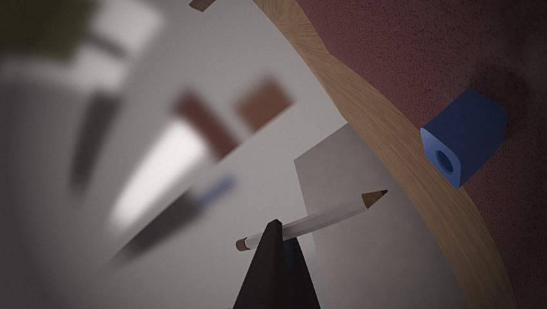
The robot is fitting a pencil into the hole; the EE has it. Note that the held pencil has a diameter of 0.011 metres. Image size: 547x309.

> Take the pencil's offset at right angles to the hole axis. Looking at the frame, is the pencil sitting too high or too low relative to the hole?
Too high
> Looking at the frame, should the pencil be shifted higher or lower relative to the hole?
Lower
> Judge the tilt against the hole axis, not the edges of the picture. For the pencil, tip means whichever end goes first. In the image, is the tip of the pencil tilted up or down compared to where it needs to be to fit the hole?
down
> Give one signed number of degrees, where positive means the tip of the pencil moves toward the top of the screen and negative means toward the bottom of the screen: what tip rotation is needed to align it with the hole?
8
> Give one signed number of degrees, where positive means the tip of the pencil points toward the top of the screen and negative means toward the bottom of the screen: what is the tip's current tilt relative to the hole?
-8
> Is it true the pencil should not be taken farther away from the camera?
Yes
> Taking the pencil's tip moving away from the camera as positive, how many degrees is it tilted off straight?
-9°
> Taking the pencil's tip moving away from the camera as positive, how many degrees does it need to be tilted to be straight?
9°
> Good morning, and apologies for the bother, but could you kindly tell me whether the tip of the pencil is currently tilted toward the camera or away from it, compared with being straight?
Toward
